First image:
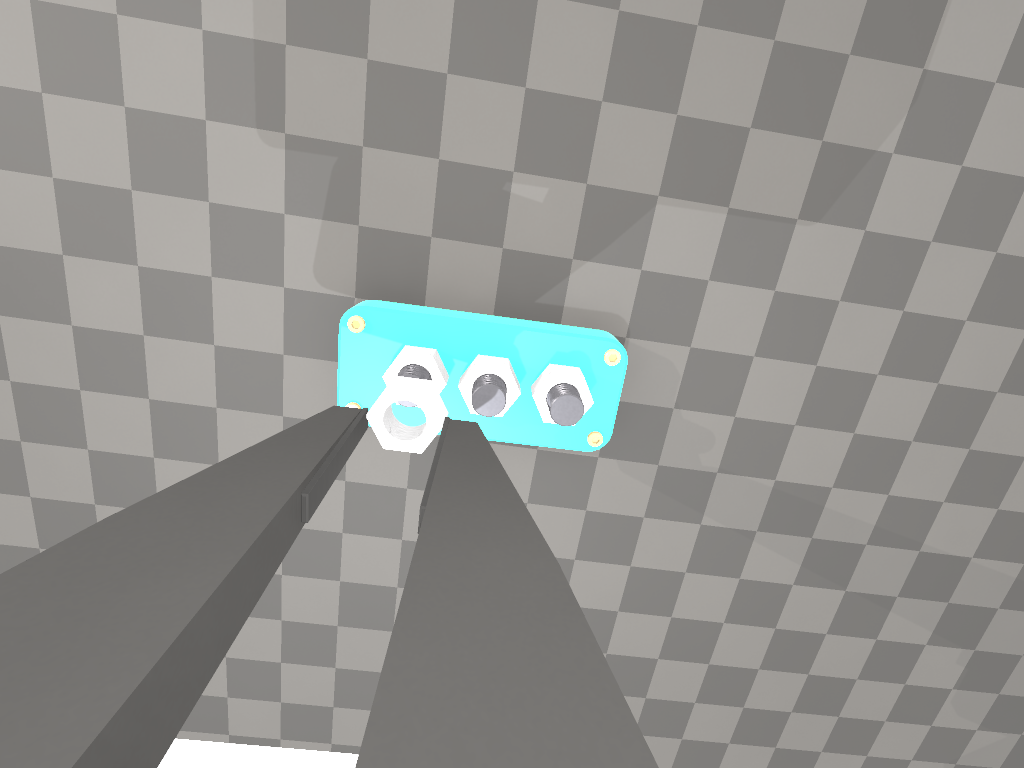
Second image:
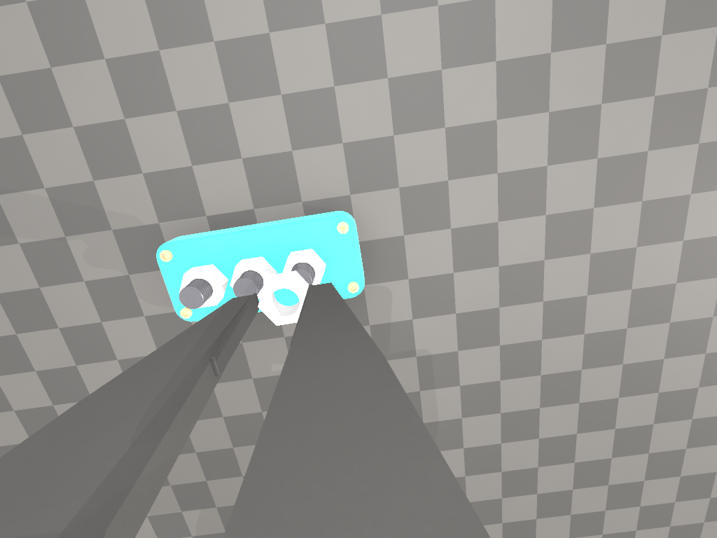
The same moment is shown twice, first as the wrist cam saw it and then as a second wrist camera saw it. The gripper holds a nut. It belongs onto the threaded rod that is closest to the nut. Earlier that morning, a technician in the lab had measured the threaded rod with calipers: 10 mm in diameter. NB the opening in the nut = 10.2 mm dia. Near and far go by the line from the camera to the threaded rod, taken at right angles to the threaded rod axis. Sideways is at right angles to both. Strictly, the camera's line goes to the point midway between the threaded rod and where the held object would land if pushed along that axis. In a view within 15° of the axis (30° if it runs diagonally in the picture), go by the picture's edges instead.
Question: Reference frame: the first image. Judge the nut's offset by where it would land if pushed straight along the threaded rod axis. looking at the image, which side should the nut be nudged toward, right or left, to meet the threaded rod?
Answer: left
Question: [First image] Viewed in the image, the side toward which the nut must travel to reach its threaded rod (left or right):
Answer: Left
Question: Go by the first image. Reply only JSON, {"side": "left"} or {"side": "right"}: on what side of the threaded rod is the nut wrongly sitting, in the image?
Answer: {"side": "right"}
